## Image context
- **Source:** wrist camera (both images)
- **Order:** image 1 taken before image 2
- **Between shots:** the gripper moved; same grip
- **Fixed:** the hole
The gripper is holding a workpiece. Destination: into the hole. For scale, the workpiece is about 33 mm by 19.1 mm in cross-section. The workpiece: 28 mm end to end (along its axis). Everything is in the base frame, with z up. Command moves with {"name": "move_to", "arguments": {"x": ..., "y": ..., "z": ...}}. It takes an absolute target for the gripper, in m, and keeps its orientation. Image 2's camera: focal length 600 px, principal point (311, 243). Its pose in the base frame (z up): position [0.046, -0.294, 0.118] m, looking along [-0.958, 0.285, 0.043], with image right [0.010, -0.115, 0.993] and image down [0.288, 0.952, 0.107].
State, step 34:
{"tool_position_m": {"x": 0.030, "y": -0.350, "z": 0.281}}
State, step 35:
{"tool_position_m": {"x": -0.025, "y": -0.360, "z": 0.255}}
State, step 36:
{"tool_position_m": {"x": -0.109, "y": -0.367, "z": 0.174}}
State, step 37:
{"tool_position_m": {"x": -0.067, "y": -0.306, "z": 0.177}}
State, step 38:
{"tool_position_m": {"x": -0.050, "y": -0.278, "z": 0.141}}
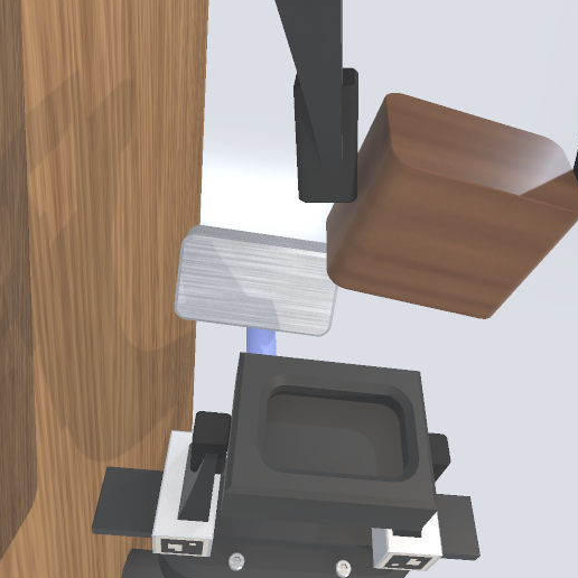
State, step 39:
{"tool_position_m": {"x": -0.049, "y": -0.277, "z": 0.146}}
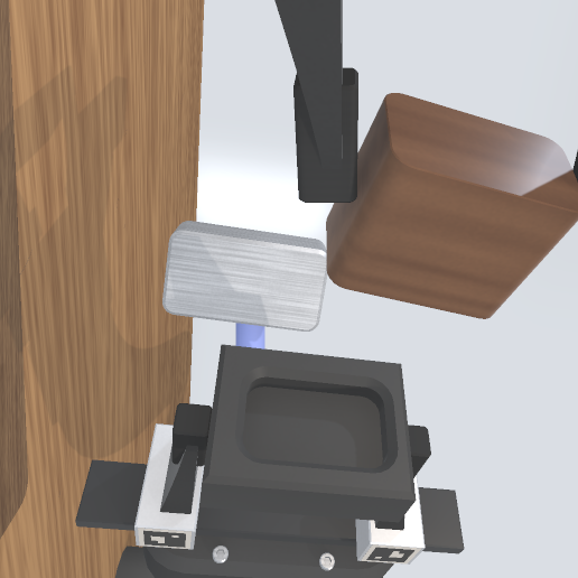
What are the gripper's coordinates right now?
{"x": -0.049, "y": -0.277, "z": 0.146}

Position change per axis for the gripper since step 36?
{"x": 0.060, "y": 0.090, "z": -0.028}

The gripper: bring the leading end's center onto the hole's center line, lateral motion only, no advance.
{"name": "move_to", "arguments": {"x": -0.046, "y": -0.276, "z": 0.139}}
